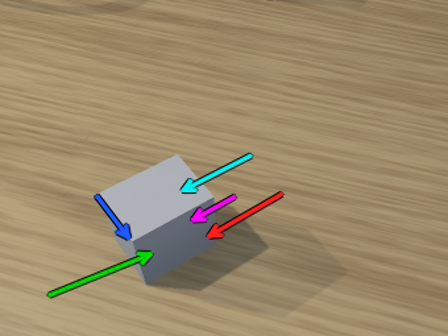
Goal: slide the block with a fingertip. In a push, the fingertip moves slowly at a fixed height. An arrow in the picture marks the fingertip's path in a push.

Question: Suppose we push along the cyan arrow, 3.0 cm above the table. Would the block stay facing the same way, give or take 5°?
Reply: Yes

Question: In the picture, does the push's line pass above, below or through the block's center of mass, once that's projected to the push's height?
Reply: Through it

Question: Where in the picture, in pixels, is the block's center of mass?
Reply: [161, 220]

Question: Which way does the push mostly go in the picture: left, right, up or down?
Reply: left

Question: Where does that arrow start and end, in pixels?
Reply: From [250, 155] to [183, 190]
